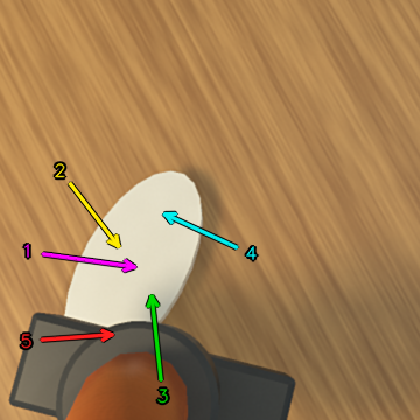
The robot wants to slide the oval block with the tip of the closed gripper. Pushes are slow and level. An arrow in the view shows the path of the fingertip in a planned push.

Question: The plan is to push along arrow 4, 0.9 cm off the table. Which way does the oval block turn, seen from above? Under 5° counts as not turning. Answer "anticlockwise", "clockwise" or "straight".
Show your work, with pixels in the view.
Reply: The push goes from (236, 247) to (165, 214).
In the view, it goes mostly left.
The center of mass is at (135, 267).
The push's line passes above the center of mass.
Pushing left, above the center of mass, turns it counterclockwise.
Answer: anticlockwise
